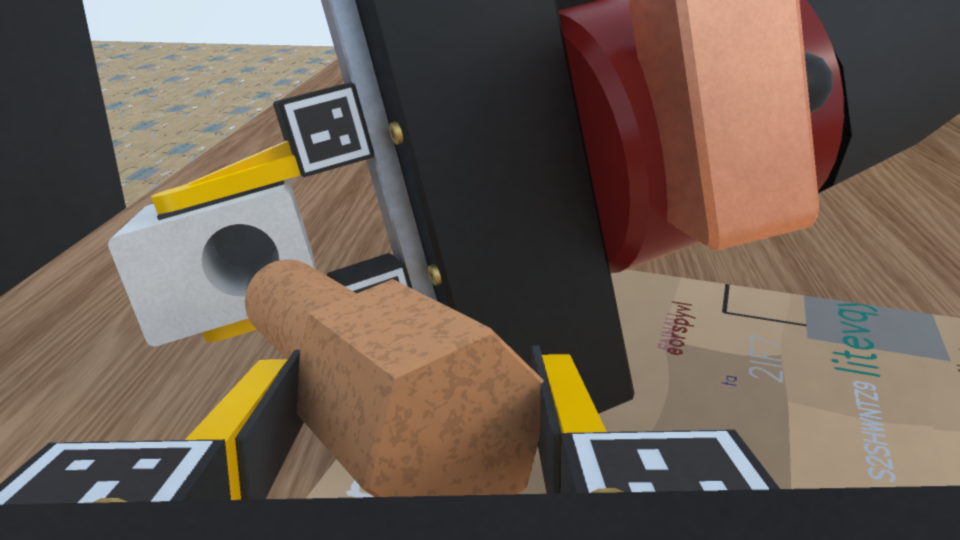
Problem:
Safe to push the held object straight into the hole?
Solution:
Not yet. Swing the held object's back end 16 degrees left, pivoting on its leading end. Shift the held object 9 mm left and 3 mm up in the image. Then guide it straight in.
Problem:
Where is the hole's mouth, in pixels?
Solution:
(241, 260)
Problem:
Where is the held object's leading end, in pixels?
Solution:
(286, 299)
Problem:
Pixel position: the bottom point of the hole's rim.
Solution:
(243, 296)
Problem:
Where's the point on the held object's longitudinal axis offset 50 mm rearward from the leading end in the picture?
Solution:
(397, 384)
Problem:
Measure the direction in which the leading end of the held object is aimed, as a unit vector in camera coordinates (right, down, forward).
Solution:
[-0.52, -0.20, 0.83]
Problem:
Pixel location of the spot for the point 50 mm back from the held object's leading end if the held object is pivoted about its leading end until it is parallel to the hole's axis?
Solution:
(291, 401)
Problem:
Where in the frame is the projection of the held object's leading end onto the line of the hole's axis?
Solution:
(236, 285)
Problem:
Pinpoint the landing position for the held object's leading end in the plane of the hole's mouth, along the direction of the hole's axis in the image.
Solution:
(284, 273)
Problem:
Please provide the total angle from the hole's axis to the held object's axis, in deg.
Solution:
16 degrees
